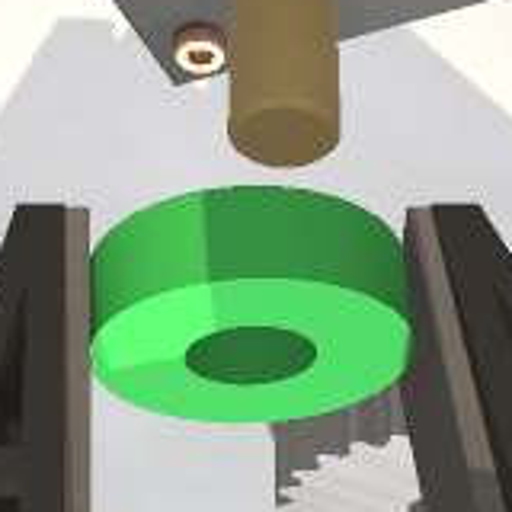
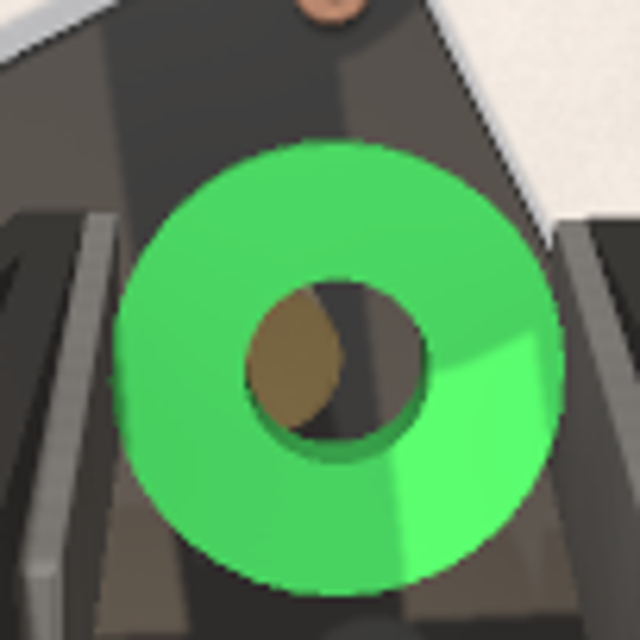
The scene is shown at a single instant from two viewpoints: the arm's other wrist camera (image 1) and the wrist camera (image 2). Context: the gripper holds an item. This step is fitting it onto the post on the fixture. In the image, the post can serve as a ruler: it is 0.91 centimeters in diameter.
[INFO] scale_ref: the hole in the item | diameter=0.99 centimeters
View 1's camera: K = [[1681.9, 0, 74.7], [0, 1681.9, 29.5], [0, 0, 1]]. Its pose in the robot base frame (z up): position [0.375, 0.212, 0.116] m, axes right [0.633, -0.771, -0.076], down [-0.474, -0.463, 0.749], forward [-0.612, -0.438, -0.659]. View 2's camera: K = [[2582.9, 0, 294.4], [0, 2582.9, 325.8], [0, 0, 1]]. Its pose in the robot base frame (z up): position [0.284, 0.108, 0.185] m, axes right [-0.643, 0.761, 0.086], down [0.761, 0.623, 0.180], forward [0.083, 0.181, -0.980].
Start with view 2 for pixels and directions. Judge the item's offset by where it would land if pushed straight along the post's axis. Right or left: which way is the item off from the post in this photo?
It's off to the right.
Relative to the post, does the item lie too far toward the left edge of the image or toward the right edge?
It lies too far toward the right edge.
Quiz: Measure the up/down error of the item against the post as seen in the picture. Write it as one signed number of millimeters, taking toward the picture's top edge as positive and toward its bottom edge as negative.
+2.4 mm
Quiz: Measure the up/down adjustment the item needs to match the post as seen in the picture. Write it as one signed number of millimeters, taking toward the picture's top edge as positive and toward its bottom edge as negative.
-2.4 mm
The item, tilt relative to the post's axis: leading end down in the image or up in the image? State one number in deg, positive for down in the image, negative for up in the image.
4
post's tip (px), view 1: x=284, y=138
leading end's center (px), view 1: x=244, y=265
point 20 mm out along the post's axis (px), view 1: x=286, y=357
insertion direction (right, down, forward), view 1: [0.08, -0.75, 0.66]
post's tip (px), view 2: x=267, y=362
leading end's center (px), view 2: x=333, y=355
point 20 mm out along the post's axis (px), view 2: x=295, y=435
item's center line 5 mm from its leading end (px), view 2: x=336, y=366
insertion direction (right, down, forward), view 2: [-0.09, -0.18, 0.98]
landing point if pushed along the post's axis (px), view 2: x=315, y=321
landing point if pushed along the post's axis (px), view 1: x=245, y=154
